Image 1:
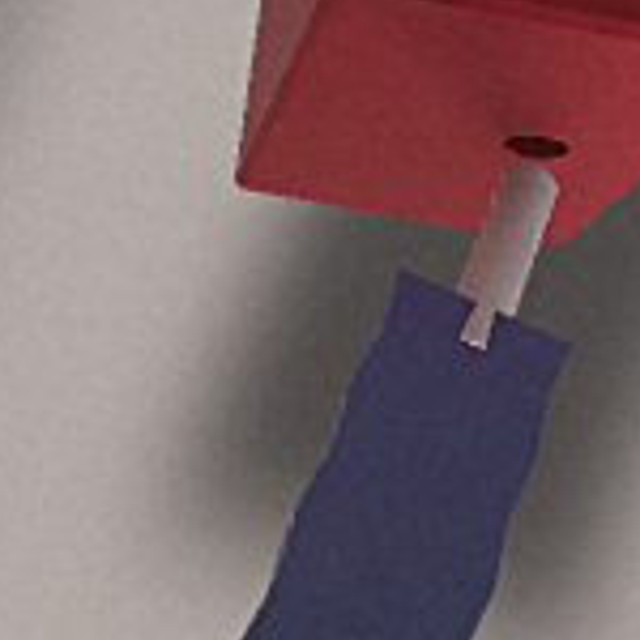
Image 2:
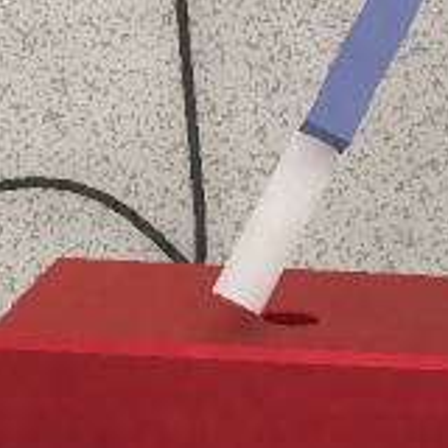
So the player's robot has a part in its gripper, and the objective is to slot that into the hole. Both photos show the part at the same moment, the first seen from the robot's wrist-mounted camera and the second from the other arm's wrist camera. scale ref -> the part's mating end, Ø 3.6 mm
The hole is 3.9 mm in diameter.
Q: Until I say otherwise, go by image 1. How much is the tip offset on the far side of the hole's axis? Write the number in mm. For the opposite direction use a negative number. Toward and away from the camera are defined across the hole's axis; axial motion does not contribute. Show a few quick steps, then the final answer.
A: Image 1: tip at (529, 183), hole at (534, 147)
Image 2: tip at (235, 303), hole at (290, 317)
Let g be the gap along the axis, d the offset away from image 1's camera, and s the offset to the right in image 1
s ≈ -0.1 mm
In image 1 it looks 2.2 mm out along the axis: 0.94 g + 0.33 d = 2.2
In image 2 it looks -3.8 mm across the axis (right is positive): -0.96 d + 0.26 s = -3.8
Solving: g = 1.0 mm, d = 3.9 mm
Answer: 3.9
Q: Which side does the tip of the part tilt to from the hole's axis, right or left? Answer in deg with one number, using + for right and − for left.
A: 10
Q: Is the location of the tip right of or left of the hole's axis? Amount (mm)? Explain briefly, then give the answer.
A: Tip at (529, 183), hole at (534, 147)
Gap along the axis ≈ 1.0 mm
Pushed straight in, it lands at (531, 168)
Its miss has a component of 2.0 px left
Scale that way ≈ 16.37 px/mm
Offset = 2.0 / 16.37 = 0.1 mm
Answer: left, 0.1 mm
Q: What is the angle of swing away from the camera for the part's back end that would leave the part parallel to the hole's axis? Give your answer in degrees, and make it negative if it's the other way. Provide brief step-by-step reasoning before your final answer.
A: If it were straight, the part would be seen about 72° from end-on
It's seen about 44° from end-on
Its back end leans 72 - 44 = 28° toward the camera, so its tip points away from the camera
Answer: 28
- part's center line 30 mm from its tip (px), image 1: (384, 571)
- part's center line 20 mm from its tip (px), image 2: (366, 51)
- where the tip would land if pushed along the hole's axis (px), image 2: (235, 318)
